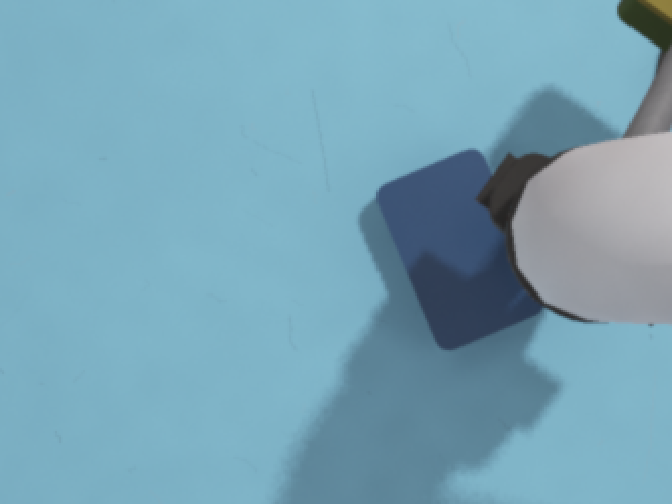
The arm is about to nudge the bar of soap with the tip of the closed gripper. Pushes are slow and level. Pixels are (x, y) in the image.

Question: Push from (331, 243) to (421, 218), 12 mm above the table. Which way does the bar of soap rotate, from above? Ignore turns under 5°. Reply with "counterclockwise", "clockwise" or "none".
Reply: clockwise
